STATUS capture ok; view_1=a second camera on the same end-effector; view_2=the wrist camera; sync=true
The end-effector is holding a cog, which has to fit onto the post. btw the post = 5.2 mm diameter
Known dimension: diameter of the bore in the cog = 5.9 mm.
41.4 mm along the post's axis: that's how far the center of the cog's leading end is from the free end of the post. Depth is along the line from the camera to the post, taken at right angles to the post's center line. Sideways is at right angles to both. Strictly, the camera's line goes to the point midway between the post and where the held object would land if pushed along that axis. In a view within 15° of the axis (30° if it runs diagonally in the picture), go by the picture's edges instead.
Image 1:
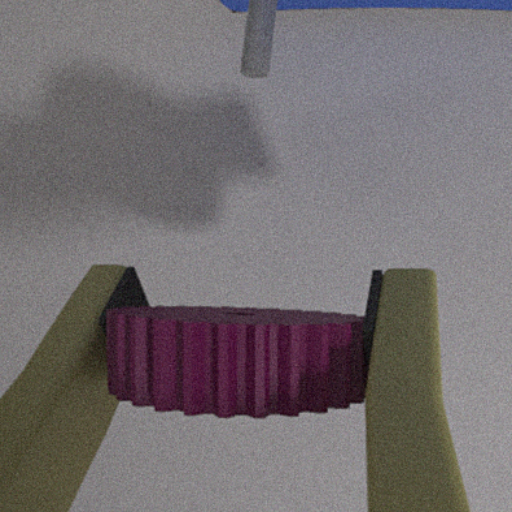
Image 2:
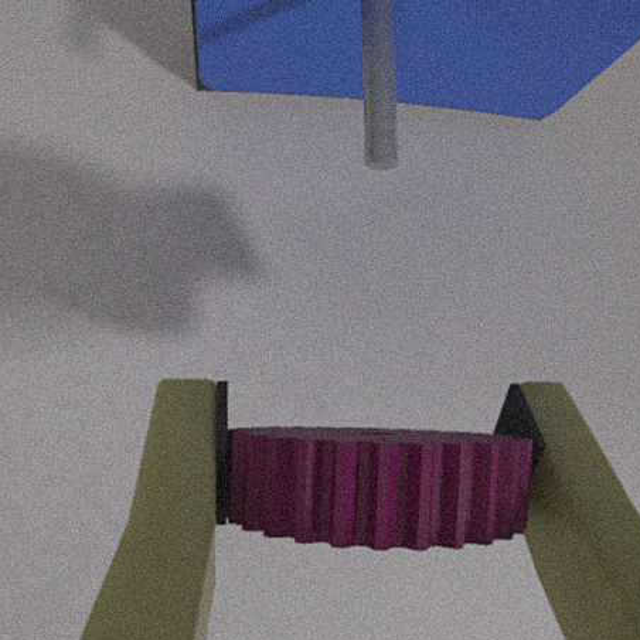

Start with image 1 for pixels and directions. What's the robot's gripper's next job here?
It's lined up and straight, so guide it straight on.
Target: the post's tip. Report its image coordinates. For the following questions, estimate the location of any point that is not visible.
(254, 74)
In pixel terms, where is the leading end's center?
(239, 313)
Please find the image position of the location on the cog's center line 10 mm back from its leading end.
(239, 372)
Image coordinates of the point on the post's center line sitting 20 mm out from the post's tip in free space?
(244, 187)
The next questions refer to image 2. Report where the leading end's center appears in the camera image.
(379, 433)
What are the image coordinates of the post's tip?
(381, 165)
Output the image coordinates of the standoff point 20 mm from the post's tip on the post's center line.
(382, 291)
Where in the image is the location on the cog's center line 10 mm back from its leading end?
(376, 499)
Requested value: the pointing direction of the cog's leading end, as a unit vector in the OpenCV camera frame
[0.03, -1.00, 0.03]
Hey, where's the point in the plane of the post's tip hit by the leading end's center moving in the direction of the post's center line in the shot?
(382, 166)
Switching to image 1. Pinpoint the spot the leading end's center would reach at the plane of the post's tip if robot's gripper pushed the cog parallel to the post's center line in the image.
(255, 74)
